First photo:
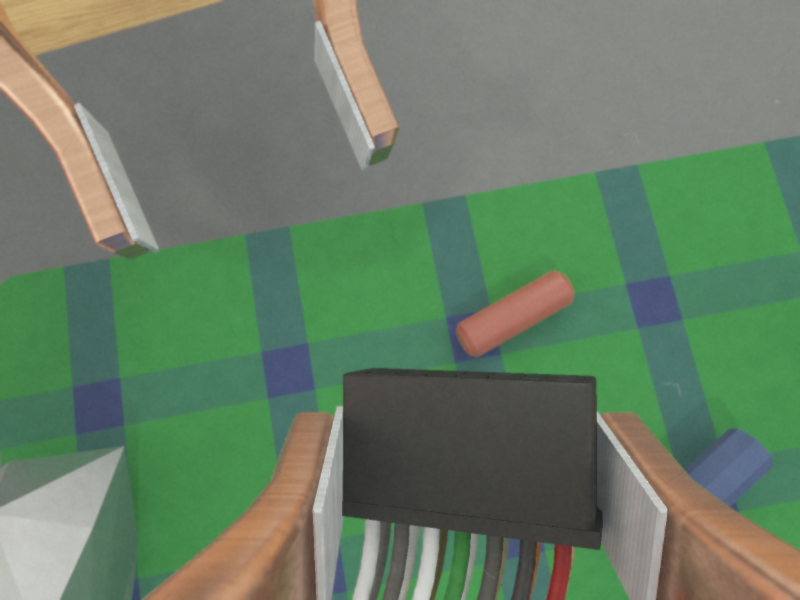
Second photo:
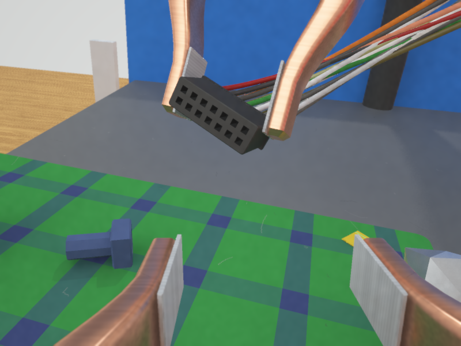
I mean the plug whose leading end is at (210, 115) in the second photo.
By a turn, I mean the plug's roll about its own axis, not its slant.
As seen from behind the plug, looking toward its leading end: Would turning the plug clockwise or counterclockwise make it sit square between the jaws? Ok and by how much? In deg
Clockwise, 20.5°
